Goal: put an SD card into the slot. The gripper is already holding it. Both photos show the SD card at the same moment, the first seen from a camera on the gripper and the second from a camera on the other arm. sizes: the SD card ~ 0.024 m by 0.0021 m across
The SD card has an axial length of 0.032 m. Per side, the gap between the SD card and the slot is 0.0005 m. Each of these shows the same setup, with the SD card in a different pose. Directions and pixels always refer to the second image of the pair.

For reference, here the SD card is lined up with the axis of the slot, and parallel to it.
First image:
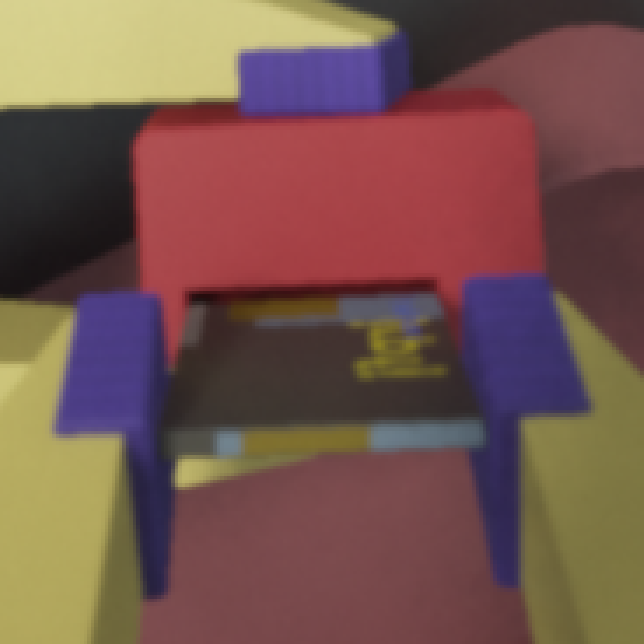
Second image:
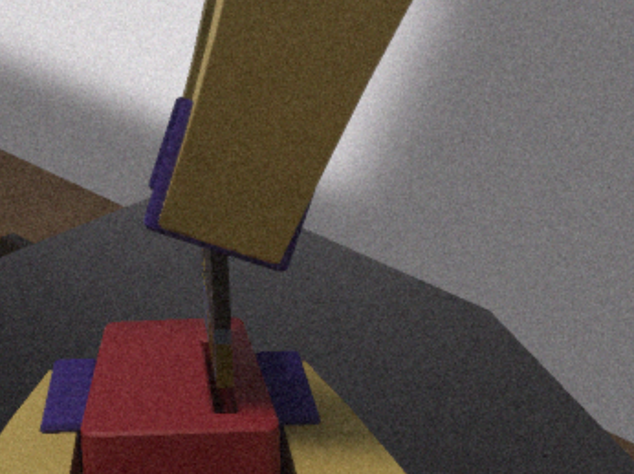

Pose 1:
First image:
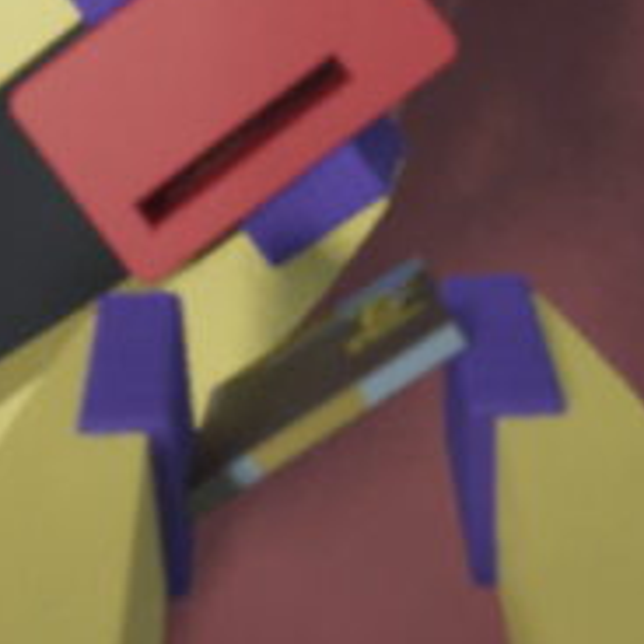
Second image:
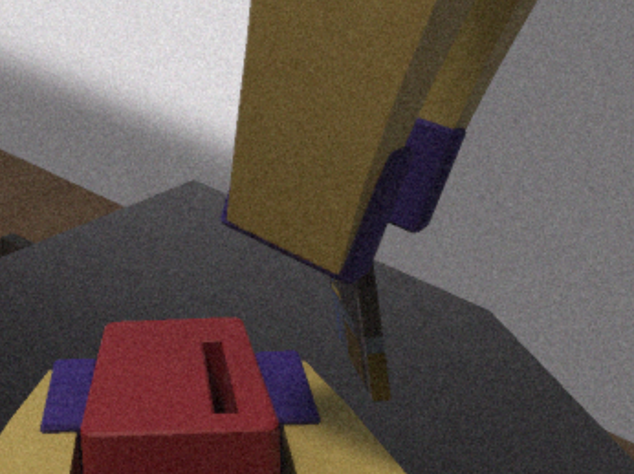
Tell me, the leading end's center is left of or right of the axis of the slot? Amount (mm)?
19 mm right
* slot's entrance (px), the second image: [218, 371]
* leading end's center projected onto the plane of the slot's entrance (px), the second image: [361, 380]

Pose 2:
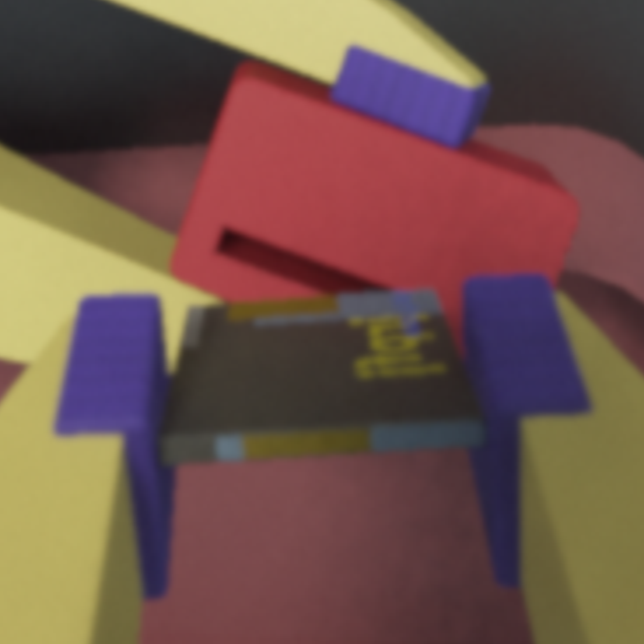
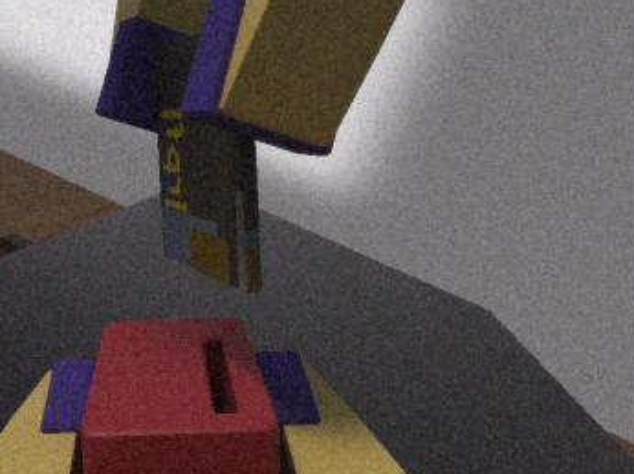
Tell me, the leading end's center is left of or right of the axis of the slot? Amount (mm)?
1 mm left
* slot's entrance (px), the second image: [218, 371]
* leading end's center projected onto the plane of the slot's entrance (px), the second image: [212, 378]

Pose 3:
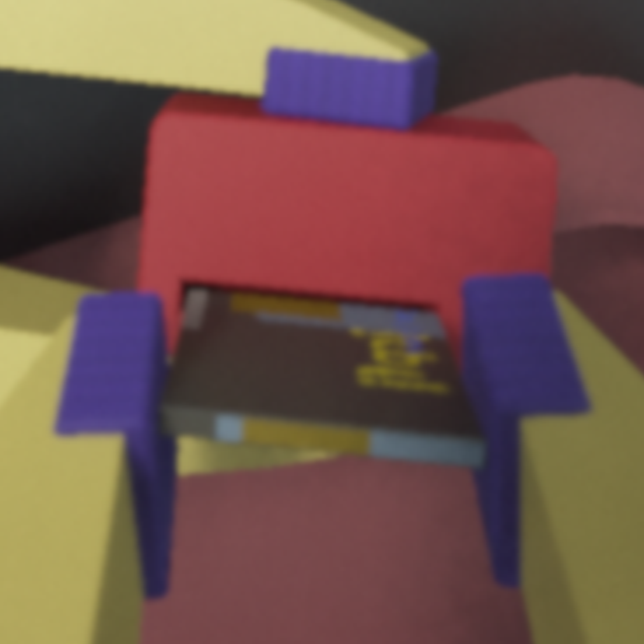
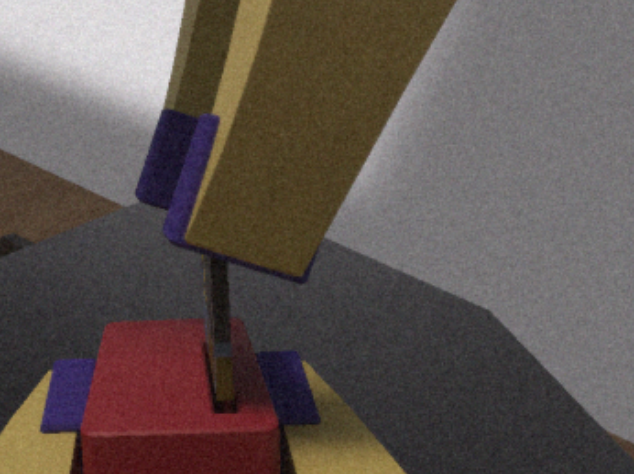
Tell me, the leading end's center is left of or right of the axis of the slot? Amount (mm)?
0 mm
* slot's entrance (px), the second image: [218, 371]
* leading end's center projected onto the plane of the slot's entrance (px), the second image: [217, 369]
